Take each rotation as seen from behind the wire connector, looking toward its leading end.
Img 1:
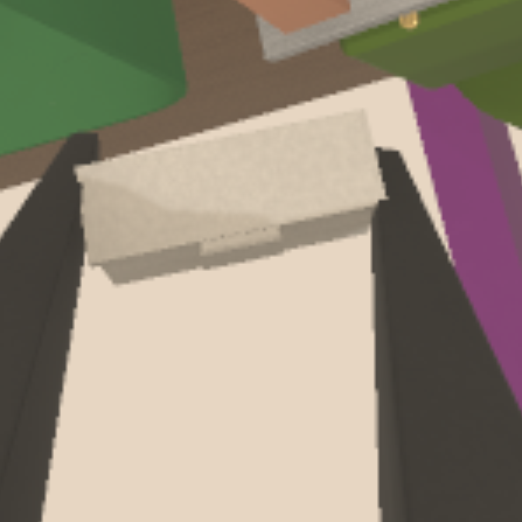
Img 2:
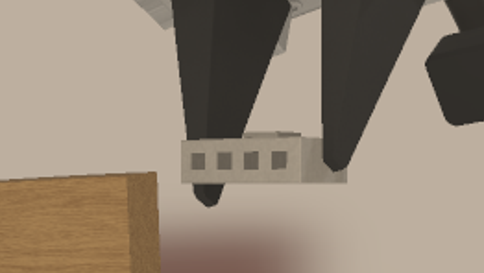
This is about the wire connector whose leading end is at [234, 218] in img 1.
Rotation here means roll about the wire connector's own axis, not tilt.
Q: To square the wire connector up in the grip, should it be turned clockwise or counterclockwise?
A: clockwise

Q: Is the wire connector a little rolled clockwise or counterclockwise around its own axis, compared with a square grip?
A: counterclockwise
